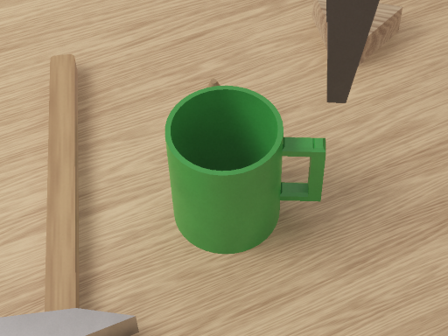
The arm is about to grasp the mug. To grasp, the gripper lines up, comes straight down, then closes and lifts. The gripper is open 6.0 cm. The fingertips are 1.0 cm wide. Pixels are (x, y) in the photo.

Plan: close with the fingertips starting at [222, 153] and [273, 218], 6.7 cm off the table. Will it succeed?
Yes.
